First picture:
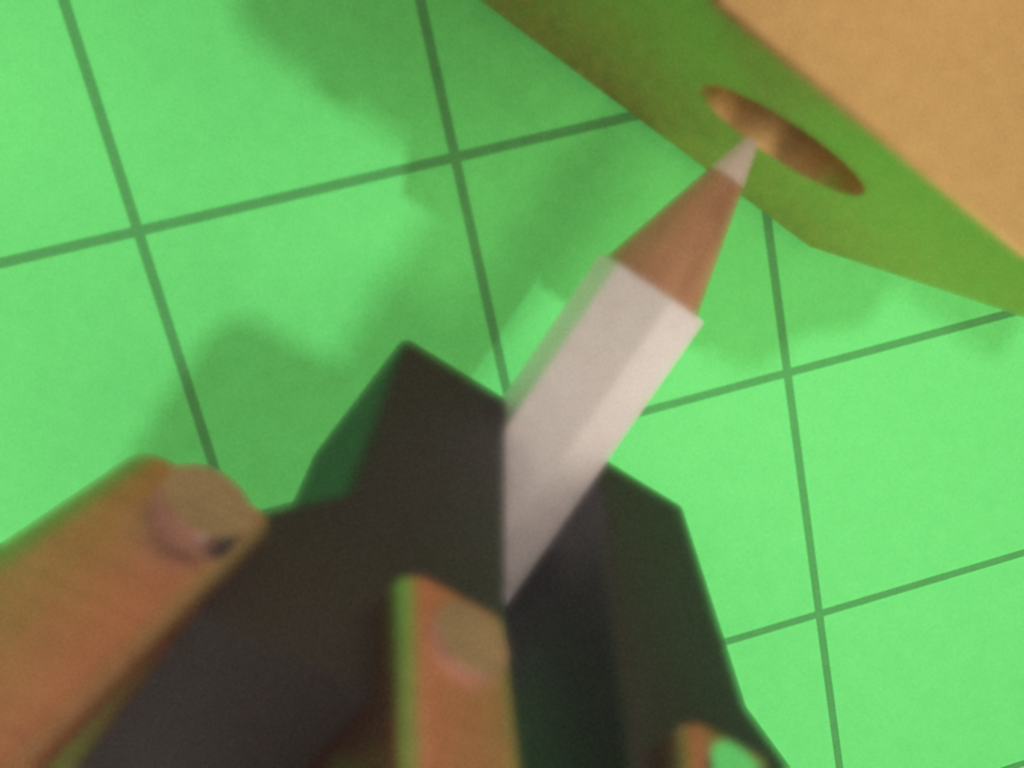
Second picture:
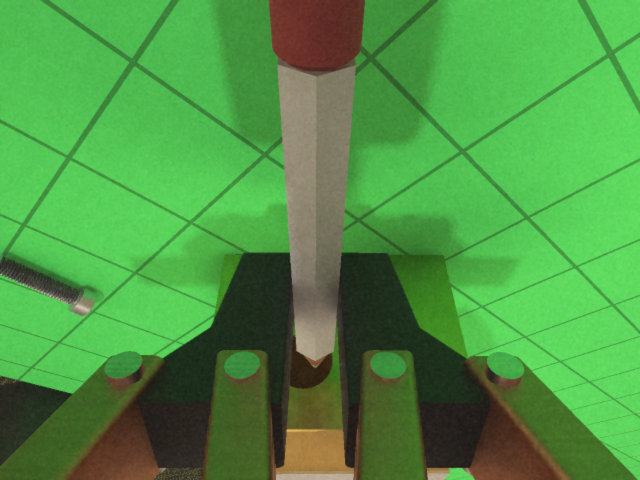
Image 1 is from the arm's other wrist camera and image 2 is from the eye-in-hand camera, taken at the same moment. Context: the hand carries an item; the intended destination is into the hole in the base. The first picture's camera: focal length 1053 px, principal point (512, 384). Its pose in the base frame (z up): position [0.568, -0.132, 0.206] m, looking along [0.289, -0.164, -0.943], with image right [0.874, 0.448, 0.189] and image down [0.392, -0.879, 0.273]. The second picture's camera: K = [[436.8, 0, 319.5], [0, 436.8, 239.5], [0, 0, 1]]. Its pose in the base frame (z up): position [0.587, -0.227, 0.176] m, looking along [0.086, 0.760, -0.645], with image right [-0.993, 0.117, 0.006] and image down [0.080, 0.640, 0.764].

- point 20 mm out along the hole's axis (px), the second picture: (301, 321)
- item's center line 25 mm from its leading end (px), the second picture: (315, 316)
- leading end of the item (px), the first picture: (752, 140)
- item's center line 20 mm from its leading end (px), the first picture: (605, 354)
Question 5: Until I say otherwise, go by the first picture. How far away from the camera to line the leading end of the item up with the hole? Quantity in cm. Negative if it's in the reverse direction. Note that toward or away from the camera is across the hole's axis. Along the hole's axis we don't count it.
+0.35
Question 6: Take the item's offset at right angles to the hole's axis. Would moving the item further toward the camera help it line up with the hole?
No
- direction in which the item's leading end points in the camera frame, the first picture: [0.56, -0.82, -0.13]
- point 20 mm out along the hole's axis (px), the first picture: (638, 347)
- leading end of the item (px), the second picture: (315, 365)
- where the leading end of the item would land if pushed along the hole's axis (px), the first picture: (766, 120)
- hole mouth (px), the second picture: (303, 359)
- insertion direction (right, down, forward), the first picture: [0.56, -0.82, -0.13]
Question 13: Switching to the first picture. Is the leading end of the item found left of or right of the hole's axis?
left
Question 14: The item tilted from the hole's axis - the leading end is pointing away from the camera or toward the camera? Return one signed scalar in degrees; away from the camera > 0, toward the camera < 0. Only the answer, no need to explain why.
0
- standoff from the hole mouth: 0.18 cm
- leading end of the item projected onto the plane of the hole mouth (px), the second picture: (315, 368)
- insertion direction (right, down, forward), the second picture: [-0.01, 0.64, 0.76]
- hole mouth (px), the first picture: (781, 141)
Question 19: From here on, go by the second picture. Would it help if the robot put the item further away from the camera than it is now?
Yes
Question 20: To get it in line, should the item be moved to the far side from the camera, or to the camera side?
To the far side from the camera, 2.6 mm.
